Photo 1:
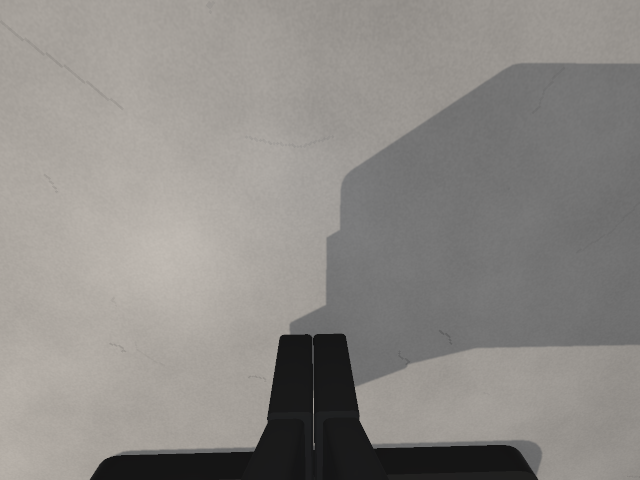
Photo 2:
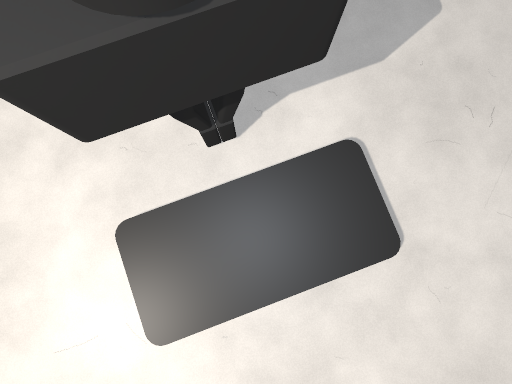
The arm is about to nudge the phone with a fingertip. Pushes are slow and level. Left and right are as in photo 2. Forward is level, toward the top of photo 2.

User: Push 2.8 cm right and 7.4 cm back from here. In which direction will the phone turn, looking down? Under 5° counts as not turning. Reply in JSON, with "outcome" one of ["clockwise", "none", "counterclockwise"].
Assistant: {"outcome": "none"}
